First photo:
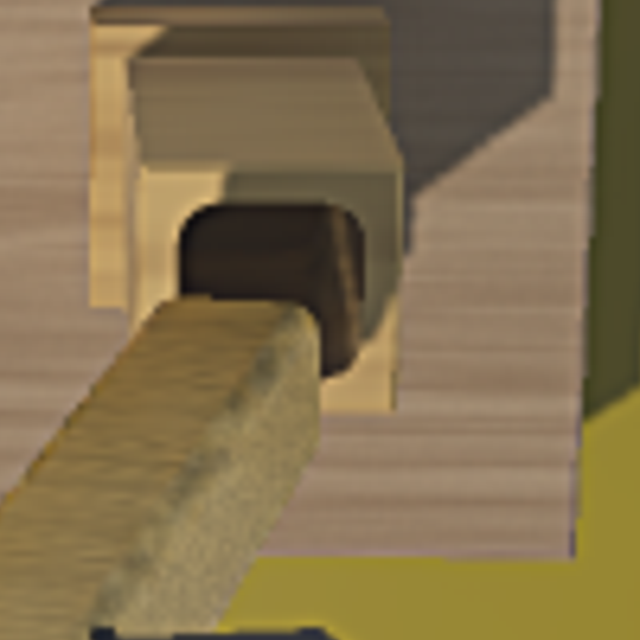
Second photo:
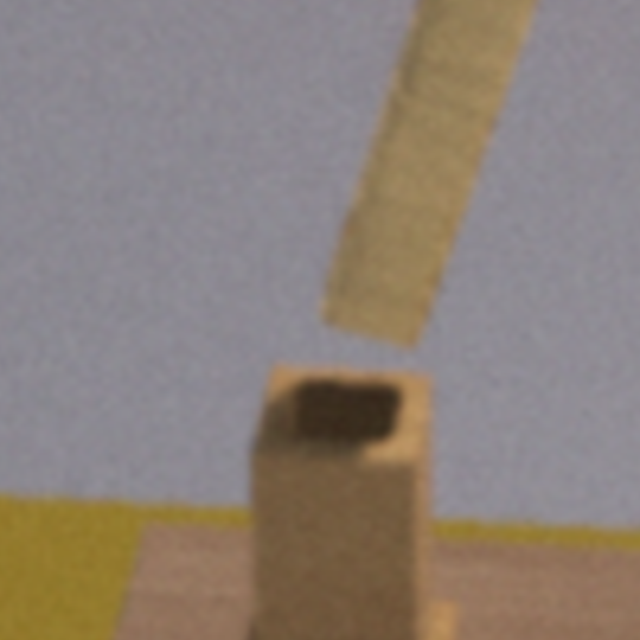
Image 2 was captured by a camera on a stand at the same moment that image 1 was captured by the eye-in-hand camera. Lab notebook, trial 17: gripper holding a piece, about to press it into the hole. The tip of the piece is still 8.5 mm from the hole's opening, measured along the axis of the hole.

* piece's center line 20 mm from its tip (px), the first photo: (132, 531)
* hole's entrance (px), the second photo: (342, 411)
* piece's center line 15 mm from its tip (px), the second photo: (423, 157)
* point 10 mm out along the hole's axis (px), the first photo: (284, 351)
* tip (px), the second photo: (372, 311)
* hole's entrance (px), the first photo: (269, 291)
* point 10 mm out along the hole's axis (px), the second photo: (340, 307)
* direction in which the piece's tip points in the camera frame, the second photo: [-0.27, 0.79, 0.54]

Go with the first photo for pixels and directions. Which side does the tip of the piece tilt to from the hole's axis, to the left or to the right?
right

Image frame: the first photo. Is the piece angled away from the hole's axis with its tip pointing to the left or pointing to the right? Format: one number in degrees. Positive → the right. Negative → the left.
16
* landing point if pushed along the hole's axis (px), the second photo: (373, 399)

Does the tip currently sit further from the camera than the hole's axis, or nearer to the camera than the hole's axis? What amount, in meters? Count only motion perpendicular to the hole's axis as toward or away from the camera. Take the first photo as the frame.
0.0015 m further
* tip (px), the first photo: (234, 381)

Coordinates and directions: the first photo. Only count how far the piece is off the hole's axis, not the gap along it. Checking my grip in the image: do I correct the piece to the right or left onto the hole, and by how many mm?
Right, 2.7 mm

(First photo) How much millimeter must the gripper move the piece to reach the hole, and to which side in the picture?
2.7 mm to the right
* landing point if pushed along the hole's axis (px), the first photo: (224, 329)
